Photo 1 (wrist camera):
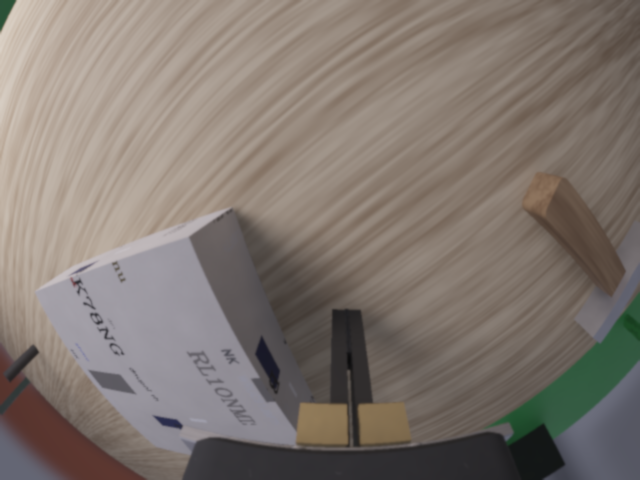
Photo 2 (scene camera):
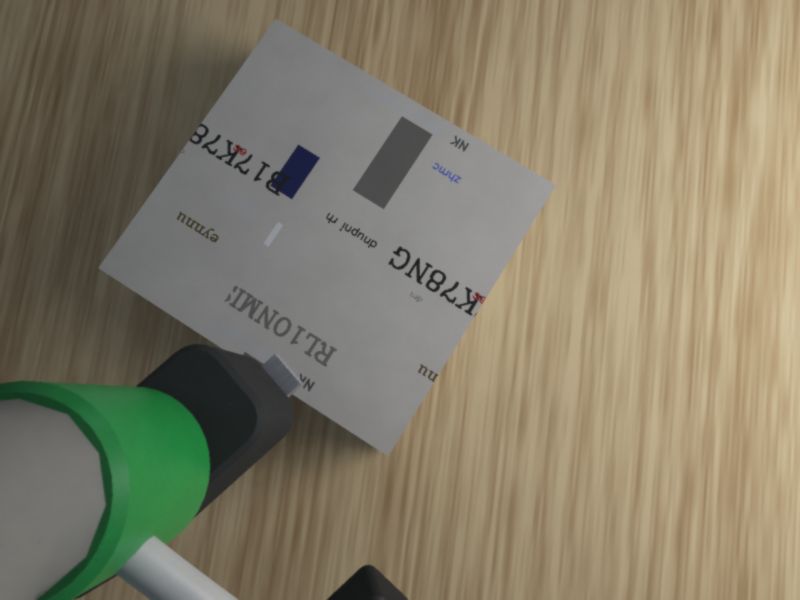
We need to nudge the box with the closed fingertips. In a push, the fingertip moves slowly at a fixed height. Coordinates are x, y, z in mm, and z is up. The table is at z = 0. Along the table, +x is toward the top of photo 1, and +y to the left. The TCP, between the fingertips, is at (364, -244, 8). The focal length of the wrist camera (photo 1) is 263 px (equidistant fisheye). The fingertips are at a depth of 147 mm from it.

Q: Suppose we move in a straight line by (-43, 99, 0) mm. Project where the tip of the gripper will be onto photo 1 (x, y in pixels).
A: (204, 355)

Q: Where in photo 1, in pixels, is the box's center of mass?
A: (172, 373)

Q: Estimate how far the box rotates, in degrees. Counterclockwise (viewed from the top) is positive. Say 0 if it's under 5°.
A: 0

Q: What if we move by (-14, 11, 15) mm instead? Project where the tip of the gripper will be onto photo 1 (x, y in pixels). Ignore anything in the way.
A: (325, 352)

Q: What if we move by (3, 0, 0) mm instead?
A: (346, 312)

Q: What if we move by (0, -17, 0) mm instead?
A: (375, 317)

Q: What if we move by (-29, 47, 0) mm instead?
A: (271, 348)
